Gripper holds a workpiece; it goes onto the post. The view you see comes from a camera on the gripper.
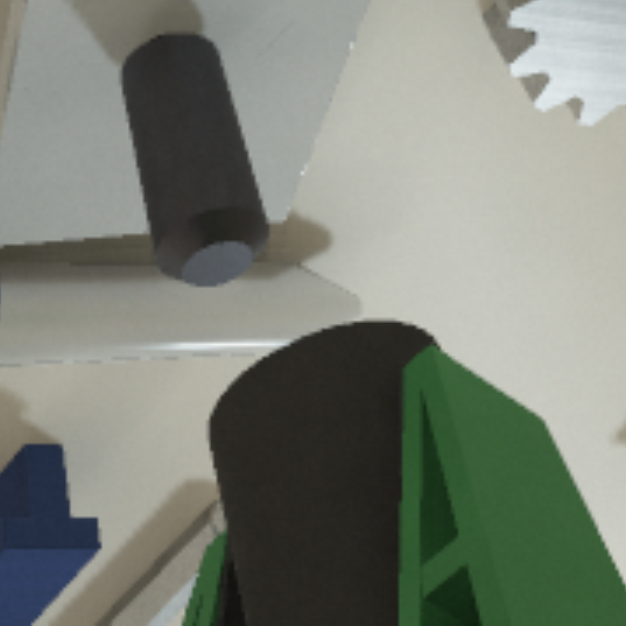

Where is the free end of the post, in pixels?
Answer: (218, 264)

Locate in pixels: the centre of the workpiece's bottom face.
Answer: (326, 393)

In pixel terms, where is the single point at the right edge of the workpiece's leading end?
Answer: (440, 350)

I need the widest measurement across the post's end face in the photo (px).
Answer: 74

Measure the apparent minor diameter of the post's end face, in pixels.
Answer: 41

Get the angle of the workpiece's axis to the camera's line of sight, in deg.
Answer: 63.8

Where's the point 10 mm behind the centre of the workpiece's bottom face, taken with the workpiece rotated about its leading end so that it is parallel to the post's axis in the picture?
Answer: (362, 515)

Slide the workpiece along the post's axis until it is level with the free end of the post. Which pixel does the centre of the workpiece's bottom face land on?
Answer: (294, 282)

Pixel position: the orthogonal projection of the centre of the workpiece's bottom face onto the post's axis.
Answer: (245, 379)

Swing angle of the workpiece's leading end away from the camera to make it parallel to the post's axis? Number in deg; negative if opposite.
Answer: 0.0

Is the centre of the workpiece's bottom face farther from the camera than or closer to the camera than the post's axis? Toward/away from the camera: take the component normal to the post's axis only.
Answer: Farther

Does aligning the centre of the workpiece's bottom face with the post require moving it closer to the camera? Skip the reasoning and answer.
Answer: Yes

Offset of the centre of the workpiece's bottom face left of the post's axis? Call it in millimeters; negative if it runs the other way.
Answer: -6.0

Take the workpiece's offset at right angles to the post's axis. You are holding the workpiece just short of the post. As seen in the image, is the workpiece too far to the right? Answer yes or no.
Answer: Yes
